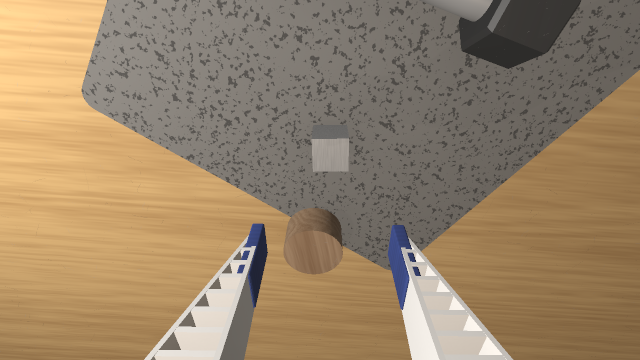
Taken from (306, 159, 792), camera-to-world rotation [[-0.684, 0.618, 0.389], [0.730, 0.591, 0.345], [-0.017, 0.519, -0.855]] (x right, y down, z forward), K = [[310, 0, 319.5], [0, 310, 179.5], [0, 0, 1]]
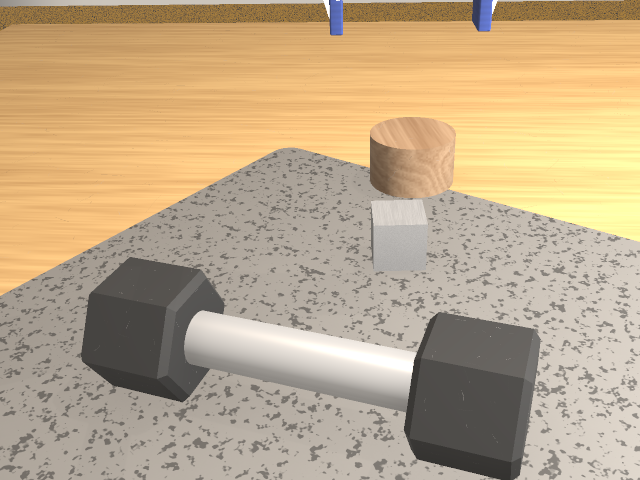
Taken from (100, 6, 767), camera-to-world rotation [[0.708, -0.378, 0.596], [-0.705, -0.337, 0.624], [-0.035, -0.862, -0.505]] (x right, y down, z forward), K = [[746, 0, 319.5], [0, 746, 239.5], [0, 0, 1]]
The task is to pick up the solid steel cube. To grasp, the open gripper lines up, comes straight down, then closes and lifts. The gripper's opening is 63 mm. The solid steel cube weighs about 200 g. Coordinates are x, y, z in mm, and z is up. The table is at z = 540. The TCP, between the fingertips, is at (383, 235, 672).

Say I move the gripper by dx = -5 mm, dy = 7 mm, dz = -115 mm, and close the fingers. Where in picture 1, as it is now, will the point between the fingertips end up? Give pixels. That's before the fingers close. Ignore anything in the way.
(336, 145)

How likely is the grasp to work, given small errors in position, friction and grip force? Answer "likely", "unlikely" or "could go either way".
likely

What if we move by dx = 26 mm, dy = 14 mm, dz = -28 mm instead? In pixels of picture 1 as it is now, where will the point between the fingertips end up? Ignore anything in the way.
(315, 243)

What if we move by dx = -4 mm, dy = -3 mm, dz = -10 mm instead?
(329, 219)

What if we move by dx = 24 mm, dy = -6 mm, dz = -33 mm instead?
(294, 219)

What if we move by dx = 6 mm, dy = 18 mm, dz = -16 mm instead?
(342, 242)
